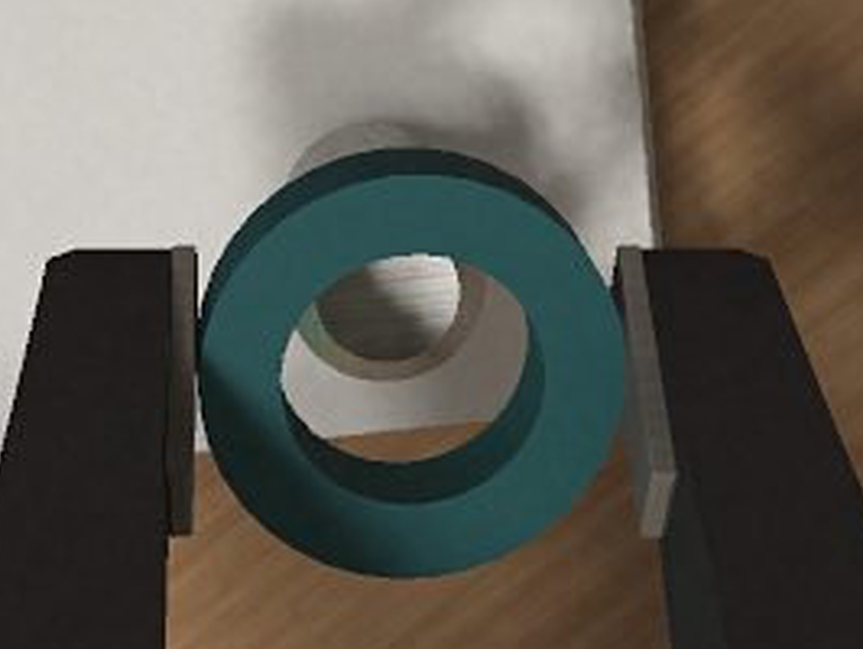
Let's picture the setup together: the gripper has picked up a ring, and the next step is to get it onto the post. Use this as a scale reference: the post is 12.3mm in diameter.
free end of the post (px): (386, 293)
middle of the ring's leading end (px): (401, 344)
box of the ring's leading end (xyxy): [195, 145, 604, 533]
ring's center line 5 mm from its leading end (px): (411, 377)
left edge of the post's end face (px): (314, 293)
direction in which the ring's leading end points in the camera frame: [-0.05, -0.26, 0.96]
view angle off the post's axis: 15°
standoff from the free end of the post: 15.8 mm
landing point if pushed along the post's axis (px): (385, 271)

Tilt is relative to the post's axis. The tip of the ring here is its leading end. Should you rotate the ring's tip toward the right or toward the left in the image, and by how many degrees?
Toward the right, 3°

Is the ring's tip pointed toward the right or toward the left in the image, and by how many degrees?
Toward the left, 3°

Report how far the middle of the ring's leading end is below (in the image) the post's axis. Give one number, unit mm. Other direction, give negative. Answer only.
-1.3

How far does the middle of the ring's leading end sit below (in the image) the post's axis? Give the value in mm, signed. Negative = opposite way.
-1.3

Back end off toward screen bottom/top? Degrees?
Toward screen bottom, 4°
